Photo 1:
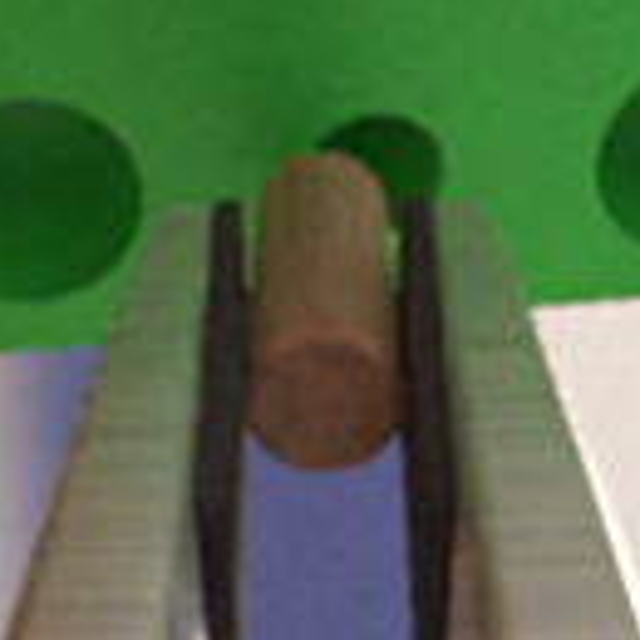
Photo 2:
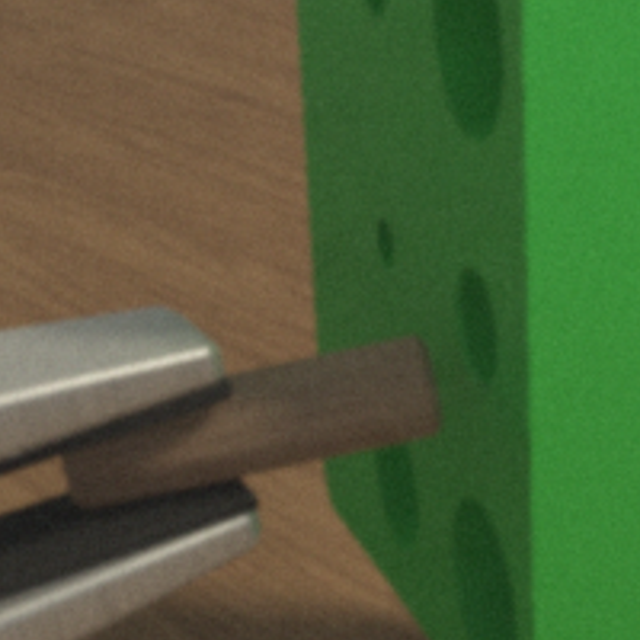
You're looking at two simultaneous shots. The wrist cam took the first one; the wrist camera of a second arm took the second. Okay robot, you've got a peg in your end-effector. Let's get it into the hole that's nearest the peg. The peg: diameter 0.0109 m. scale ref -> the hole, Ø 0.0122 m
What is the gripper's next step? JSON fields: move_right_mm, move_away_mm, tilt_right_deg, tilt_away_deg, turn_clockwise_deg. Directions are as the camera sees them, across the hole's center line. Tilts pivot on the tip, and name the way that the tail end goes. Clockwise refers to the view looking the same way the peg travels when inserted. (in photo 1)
{"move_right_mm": 5.3, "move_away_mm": 1.6, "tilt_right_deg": 4, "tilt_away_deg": 14, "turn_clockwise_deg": 0}
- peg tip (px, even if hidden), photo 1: [320, 209]
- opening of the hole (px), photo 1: [374, 177]
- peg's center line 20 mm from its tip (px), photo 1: [322, 294]
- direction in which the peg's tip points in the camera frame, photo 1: [-0.02, -0.39, 0.92]
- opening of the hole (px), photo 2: [475, 328]
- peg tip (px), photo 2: [434, 383]
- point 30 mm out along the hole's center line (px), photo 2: [197, 370]
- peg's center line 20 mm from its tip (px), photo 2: [248, 422]
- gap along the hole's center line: 4.8 mm
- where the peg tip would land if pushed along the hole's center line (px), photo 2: [476, 376]
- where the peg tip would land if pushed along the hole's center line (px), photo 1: [312, 181]
